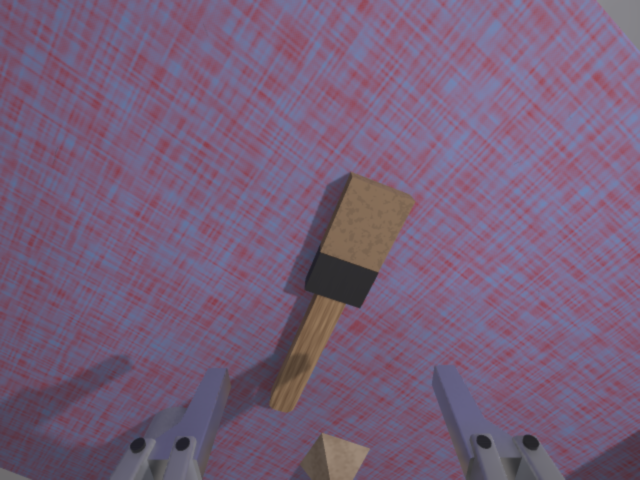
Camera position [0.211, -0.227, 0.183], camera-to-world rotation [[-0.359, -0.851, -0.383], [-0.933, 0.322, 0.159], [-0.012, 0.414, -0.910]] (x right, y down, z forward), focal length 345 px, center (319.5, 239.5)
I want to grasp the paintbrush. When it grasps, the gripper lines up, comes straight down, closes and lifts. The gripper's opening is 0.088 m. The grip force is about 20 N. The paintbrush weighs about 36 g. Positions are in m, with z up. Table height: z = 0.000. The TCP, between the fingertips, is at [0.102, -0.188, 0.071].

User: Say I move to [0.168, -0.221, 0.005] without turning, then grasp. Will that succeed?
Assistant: No.

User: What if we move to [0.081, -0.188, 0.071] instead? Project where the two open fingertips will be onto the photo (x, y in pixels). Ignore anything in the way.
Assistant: [249, 408] and [443, 406]

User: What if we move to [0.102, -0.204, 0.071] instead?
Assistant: [262, 368] and [470, 365]

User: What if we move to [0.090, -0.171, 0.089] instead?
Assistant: [194, 442] and [410, 440]

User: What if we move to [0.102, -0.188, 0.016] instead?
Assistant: [253, 303] and [405, 300]

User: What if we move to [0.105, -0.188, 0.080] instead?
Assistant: [220, 389] and [437, 386]

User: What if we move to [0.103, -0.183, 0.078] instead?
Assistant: [211, 391] and [423, 388]

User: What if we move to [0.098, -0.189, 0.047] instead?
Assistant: [245, 345] and [421, 342]
